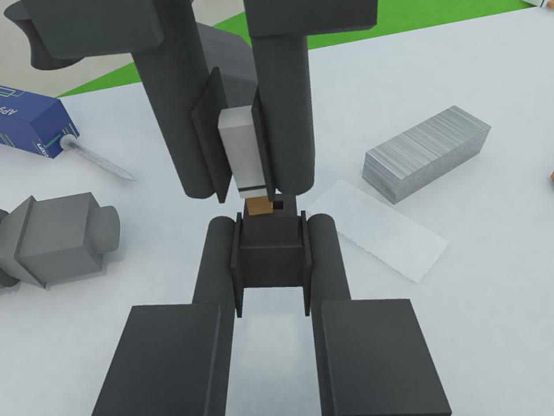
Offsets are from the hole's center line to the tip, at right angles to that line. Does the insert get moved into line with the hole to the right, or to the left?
right

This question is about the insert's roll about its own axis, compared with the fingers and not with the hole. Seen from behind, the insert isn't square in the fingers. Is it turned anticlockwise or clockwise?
anticlockwise

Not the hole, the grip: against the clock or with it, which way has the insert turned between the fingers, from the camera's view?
against

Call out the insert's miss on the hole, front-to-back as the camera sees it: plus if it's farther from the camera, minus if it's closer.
-2.9 mm

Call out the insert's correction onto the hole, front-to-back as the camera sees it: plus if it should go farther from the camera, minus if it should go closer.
+2.9 mm

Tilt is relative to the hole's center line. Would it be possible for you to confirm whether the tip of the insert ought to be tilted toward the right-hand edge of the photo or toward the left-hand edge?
It ought to be tilted toward the left-hand edge.

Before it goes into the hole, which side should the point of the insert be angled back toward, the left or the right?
It should be angled back toward the left.

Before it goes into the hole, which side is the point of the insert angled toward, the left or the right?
It's angled toward the right.

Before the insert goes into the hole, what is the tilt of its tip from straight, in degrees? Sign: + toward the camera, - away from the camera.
-8.7°

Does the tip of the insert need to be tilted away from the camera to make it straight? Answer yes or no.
no

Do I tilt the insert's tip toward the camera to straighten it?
Yes.
